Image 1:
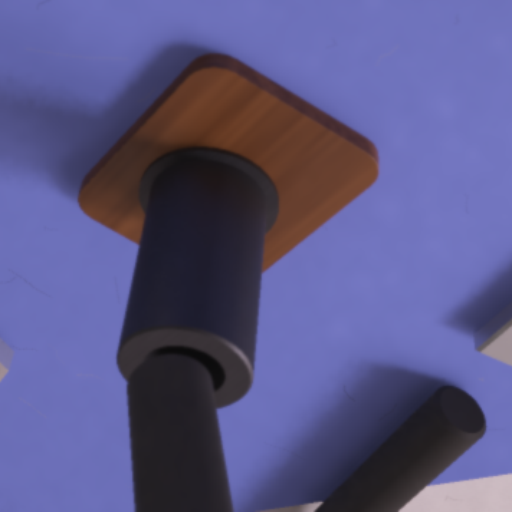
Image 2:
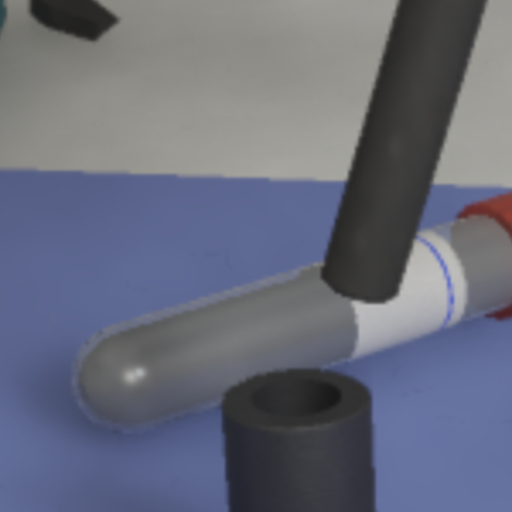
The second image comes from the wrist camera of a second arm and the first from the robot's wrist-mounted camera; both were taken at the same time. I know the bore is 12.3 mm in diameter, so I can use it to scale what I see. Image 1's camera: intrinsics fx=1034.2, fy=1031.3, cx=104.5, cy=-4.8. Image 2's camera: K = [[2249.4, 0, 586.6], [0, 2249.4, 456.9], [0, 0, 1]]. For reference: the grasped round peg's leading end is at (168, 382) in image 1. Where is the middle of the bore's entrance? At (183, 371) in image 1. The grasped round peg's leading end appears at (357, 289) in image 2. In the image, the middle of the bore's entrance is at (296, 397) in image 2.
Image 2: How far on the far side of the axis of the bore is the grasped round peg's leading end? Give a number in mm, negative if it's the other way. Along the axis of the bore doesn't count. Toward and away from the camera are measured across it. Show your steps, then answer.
Image 2: tip at (357, 289), bore at (296, 397)
Image 1: tip at (168, 382), bore at (183, 371)
Let g be the gap along the axis, d the offset away from image 2's camera, and s the offset to the right in image 2
s ≈ 9.0 mm
In image 2 it looks 14.4 mm out along the axis: 0.91 g + 0.41 d - 0.01 s = 14.4
In image 1 it looks -1.8 mm across the axis (right is positive): -0.75 d + 0.67 s = -1.8
Solving: g = 11.2 mm, d = 10.4 mm
=> 10.4

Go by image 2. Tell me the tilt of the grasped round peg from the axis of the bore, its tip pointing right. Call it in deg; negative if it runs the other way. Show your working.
Tip at (357, 289)
30 mm back along its center line: (417, 86)
If it were straight, that would be at (348, 78)
The difference has a component of 68.4 px right
At about 7.55 px/mm, that's 68.4 / 7.55 = 9.1 mm
Its tail end leans asin(9.1 / 30) = 18° that way, so its tip points left
=> -18
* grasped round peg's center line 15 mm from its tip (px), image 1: (179, 475)
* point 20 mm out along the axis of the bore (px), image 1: (165, 502)
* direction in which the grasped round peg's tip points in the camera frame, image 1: [-0.03, -0.40, 0.92]
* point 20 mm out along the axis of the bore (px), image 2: (288, 259)
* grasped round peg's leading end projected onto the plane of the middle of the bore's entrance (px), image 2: (360, 364)
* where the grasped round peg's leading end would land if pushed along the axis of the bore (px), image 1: (179, 311)

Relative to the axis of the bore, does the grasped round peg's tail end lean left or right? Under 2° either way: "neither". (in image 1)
right

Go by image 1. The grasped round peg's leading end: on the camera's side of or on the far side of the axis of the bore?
camera's side

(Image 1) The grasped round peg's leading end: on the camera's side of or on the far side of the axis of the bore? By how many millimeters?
camera's side, 13.7 mm
